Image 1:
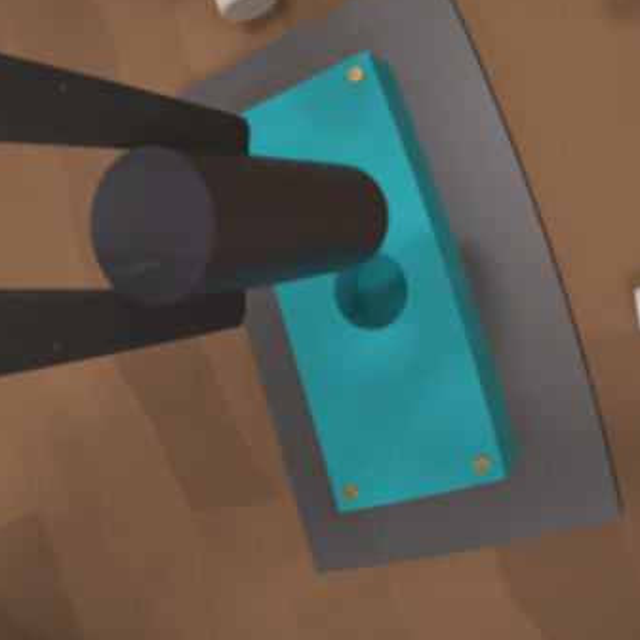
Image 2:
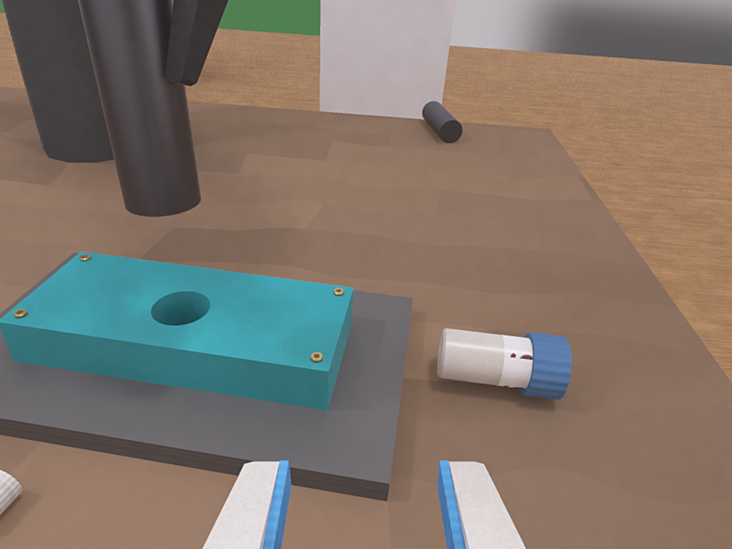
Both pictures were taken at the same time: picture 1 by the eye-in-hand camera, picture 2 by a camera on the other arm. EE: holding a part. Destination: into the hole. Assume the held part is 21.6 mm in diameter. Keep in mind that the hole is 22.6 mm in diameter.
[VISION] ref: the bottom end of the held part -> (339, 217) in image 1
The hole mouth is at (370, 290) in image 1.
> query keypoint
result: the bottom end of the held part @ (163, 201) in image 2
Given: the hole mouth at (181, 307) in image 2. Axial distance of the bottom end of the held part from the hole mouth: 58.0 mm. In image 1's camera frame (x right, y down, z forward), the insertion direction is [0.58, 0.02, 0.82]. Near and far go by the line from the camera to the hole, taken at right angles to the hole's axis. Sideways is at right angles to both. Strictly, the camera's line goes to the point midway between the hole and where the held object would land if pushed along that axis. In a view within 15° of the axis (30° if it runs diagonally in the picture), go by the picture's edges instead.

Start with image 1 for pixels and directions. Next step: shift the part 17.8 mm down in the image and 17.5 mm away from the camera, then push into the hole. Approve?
No. Tilt the part's back end 2 degrees up in the image, pivoting on its tip. Then make that move, and slide it straight in.
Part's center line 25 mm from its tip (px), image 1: (279, 220)
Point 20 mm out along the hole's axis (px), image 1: (342, 295)
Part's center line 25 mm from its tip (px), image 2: (148, 117)
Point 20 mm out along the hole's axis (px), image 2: (173, 265)
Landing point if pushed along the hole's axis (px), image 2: (189, 347)
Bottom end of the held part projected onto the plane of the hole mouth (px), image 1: (423, 221)

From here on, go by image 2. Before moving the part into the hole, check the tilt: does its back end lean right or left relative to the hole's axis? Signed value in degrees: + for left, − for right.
0
